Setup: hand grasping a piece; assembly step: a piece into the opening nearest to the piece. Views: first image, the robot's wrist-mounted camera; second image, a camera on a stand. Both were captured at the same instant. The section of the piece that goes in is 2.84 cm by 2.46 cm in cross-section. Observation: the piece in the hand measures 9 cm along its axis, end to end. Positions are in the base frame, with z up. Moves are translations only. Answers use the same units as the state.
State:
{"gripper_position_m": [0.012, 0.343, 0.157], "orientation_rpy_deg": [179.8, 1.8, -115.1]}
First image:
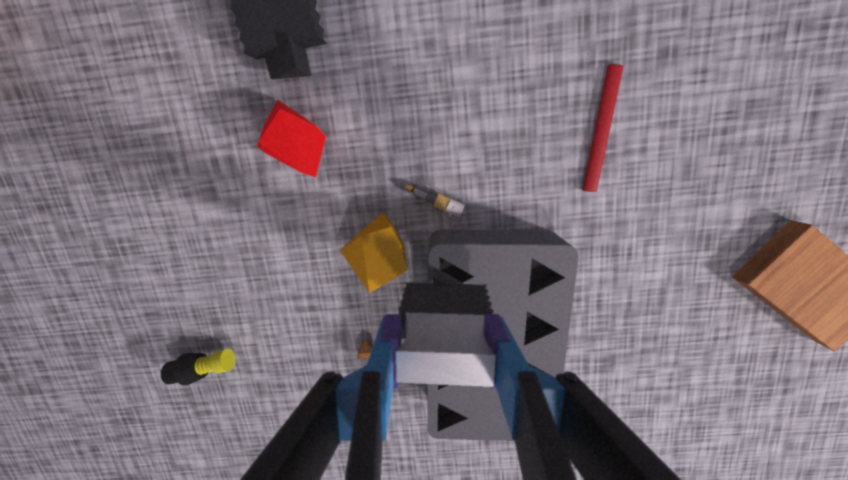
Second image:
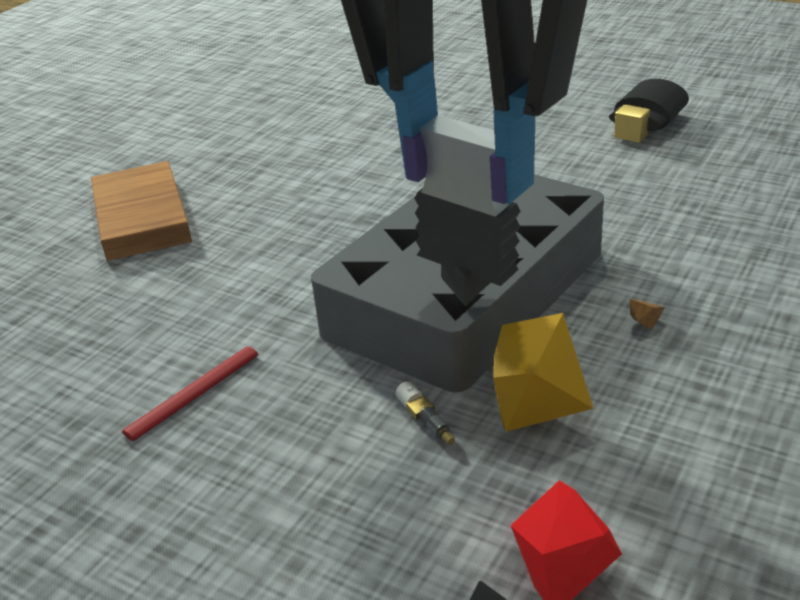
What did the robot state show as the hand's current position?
[0.012, 0.343, 0.157]
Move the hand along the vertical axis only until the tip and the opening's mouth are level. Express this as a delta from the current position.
[0.000, 0.000, -0.008]
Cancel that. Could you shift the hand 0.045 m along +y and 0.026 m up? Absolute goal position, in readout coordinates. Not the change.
[0.012, 0.388, 0.183]
